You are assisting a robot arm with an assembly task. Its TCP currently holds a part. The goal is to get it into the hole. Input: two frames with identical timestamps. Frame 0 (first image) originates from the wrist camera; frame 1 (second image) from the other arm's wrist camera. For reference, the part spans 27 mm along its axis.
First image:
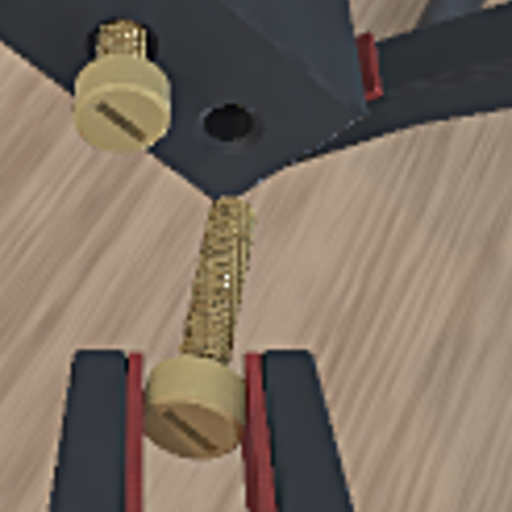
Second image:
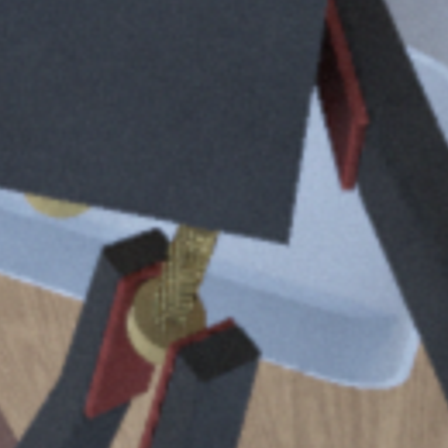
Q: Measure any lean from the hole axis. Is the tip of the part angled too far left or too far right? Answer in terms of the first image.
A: Too far right
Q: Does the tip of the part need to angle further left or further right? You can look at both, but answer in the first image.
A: Further left
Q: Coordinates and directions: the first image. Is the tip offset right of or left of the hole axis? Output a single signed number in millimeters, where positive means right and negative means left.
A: -0.1
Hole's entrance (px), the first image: (228, 129)
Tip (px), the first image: (233, 212)
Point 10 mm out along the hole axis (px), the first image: (233, 196)
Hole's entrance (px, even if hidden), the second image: (209, 144)
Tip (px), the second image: (202, 218)
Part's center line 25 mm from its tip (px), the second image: (166, 322)
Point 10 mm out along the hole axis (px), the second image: (203, 206)
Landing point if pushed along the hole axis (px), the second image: (210, 143)
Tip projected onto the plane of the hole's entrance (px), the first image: (227, 130)
